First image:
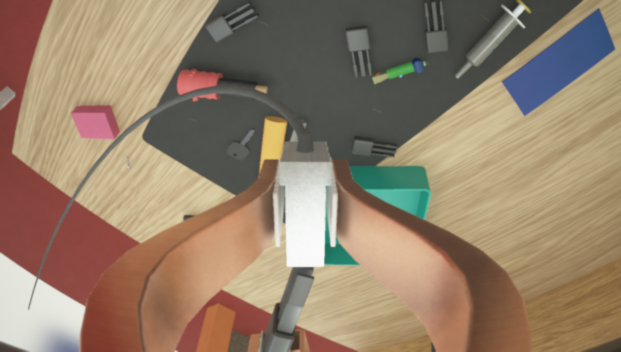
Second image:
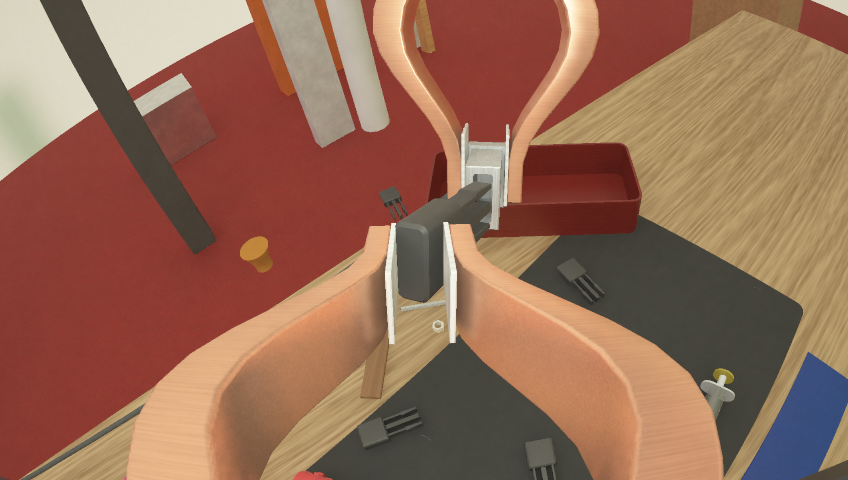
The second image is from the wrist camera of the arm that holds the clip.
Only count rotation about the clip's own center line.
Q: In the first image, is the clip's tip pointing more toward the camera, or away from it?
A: Toward
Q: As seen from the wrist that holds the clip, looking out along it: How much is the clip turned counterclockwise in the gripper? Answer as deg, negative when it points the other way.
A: 0.0
